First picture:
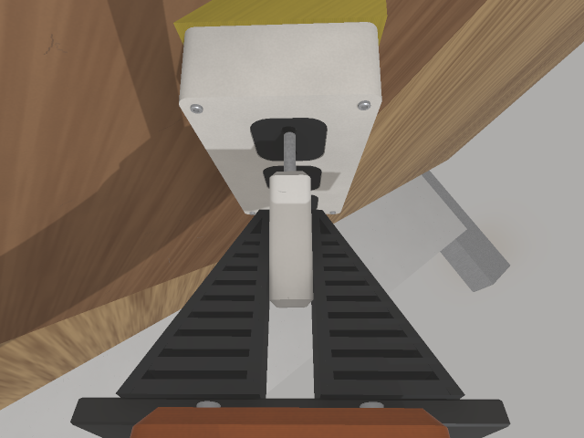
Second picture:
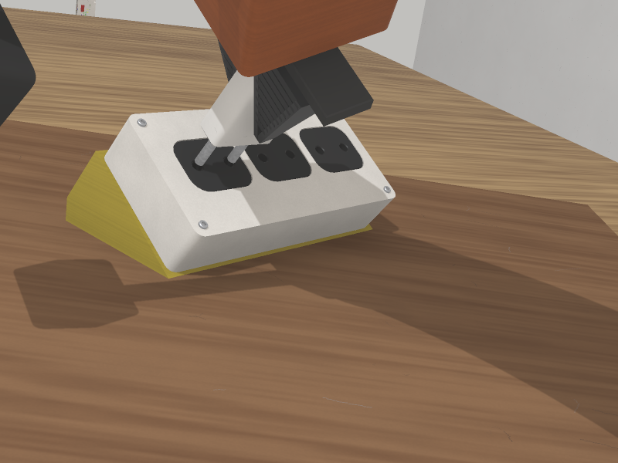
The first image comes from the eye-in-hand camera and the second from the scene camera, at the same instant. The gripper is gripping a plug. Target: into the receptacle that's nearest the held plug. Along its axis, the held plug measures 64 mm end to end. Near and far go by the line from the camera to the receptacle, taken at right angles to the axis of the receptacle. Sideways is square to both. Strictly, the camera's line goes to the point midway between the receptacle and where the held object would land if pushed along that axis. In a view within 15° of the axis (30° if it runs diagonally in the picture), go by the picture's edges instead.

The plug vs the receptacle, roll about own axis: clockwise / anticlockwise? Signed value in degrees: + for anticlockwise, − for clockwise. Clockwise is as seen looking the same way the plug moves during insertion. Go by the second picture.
-2

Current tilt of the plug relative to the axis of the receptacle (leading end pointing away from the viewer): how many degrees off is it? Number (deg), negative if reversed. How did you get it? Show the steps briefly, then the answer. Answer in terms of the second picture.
If it were straight, the plug would be seen about 52° from end-on
It's seen about 52° from end-on
Its back end leans 52 - 52 = 0°
Final answer: 0
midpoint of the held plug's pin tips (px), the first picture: [289, 145]
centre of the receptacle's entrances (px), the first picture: [289, 142]
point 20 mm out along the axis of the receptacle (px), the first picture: [289, 189]
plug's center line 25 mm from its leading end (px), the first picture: [290, 205]
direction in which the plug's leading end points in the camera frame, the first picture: [-0.01, -0.97, 0.22]
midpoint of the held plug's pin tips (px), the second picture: [215, 161]
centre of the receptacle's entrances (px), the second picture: [213, 163]
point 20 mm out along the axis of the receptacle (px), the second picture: [235, 134]
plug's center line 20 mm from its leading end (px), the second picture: [236, 131]
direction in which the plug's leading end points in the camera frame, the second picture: [-0.53, 0.59, 0.61]
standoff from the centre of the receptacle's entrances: 1.5 mm
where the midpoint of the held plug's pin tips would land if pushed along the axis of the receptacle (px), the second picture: [213, 163]
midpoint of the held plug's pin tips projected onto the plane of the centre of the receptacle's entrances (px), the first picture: [289, 142]
